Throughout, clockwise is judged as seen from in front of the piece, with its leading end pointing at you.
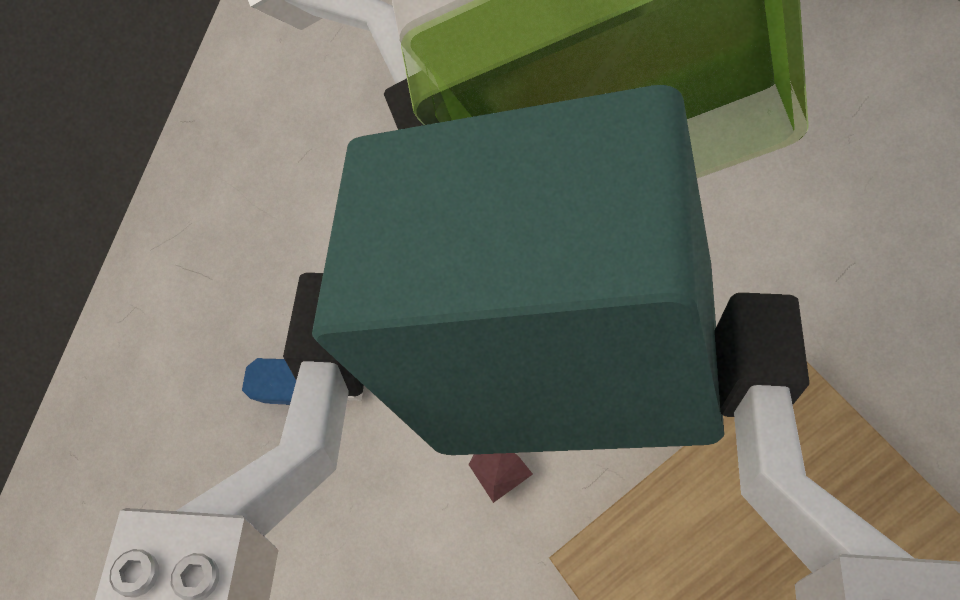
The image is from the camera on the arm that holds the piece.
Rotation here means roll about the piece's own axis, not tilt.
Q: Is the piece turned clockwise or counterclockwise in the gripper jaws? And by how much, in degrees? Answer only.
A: 17° clockwise
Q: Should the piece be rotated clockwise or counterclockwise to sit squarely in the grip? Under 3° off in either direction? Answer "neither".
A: Counterclockwise
